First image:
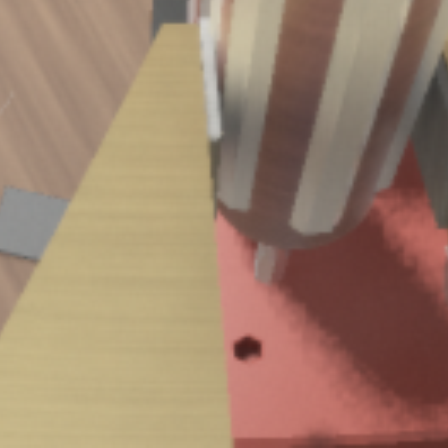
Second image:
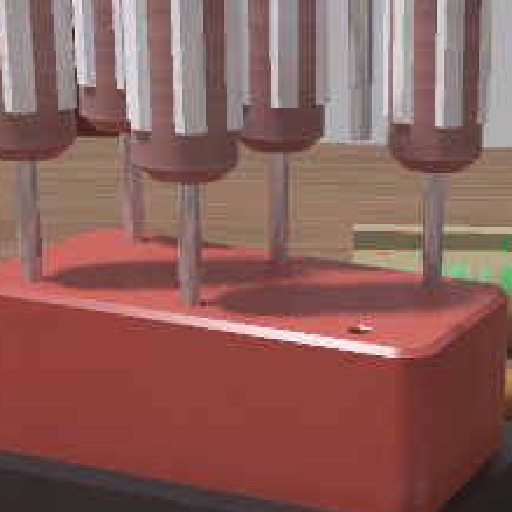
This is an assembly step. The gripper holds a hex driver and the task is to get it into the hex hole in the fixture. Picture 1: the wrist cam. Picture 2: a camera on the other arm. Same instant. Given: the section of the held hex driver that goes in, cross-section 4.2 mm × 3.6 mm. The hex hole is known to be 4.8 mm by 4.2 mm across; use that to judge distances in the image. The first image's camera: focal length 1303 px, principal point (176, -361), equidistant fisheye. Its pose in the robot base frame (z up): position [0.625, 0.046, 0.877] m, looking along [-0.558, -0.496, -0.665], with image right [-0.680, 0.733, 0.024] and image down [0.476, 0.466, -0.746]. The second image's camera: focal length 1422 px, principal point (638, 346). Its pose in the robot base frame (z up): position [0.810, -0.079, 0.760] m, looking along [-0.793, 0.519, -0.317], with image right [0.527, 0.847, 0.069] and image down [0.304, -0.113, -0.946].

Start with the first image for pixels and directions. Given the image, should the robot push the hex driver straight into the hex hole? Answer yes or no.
Yes. It's lined up and straight, so slide it straight in.
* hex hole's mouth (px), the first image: (248, 349)
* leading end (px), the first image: (268, 272)
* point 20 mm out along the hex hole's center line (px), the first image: (258, 310)
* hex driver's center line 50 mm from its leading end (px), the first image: (308, 101)
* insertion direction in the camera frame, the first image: [-0.02, 0.75, 0.67]
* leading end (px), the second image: (360, 138)
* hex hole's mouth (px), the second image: (359, 330)
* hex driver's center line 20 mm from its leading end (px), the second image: (360, 25)
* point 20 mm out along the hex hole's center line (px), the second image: (360, 226)
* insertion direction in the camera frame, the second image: [-0.07, 0.95, 0.32]
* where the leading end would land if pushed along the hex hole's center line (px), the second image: (359, 330)
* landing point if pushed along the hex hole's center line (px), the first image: (248, 349)
